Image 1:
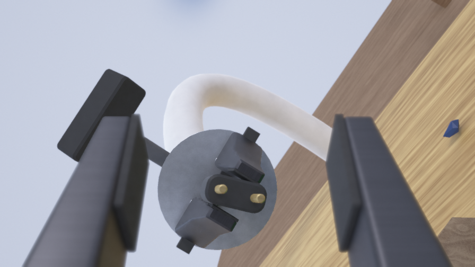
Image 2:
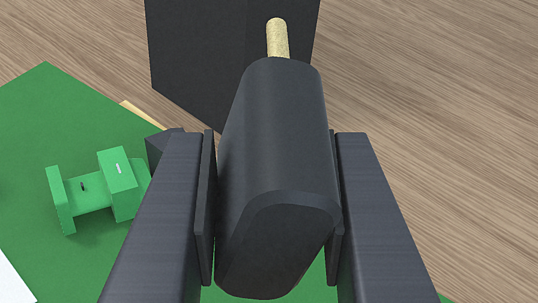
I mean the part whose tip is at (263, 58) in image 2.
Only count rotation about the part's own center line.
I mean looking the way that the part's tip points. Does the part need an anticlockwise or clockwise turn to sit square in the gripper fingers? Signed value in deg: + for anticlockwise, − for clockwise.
17
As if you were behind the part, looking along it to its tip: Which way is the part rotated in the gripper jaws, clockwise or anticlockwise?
Clockwise
